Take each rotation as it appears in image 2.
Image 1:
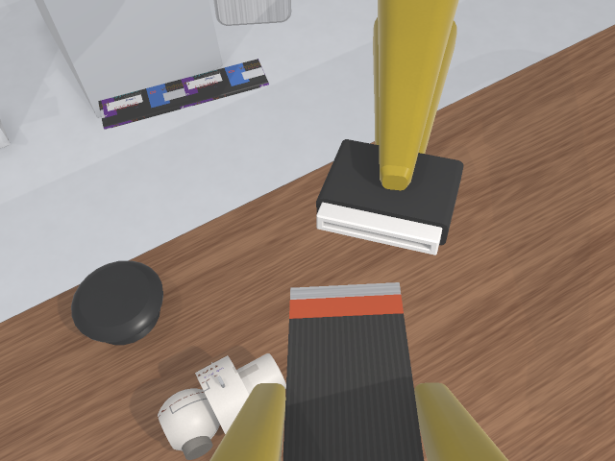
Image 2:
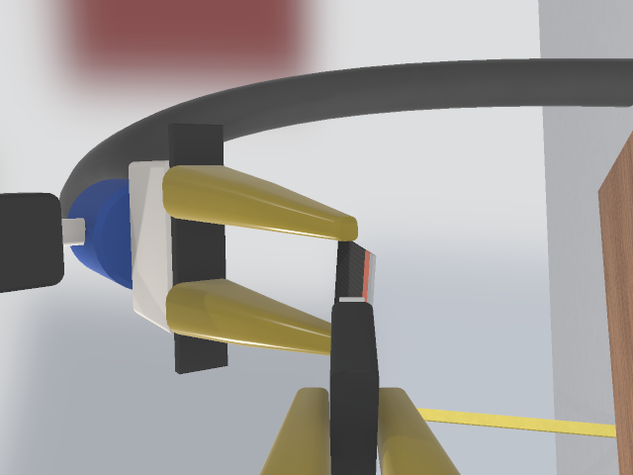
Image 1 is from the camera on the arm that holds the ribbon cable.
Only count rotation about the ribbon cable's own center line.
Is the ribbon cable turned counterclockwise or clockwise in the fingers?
clockwise
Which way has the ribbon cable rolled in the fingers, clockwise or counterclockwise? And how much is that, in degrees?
clockwise, 4 degrees
